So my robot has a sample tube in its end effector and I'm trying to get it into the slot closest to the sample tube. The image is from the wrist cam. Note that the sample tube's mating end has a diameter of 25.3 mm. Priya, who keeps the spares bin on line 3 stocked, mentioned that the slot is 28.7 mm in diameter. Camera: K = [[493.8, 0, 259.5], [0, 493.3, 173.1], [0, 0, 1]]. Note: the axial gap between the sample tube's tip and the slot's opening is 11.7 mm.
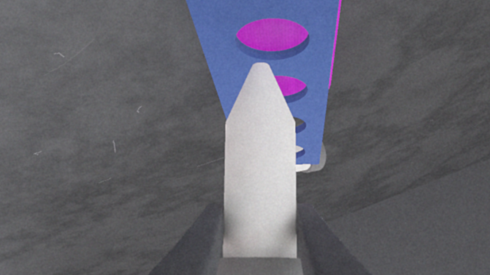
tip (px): (260, 66)
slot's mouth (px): (272, 40)
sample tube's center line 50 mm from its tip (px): (260, 197)
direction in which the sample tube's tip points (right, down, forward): [0.01, -0.98, 0.22]
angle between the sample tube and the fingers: 62.8°
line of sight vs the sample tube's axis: 65.1°
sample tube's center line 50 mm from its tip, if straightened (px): (260, 194)
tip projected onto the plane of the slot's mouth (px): (260, 39)
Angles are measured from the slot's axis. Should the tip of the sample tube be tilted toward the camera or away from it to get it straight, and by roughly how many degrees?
Away from the camera, 5.1°
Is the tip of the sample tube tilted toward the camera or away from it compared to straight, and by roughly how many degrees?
Toward the camera, 5.1°
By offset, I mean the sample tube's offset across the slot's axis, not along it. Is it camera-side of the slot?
Yes.
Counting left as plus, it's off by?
4.5 mm
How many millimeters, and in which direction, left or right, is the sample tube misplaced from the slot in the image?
4.5 mm, left
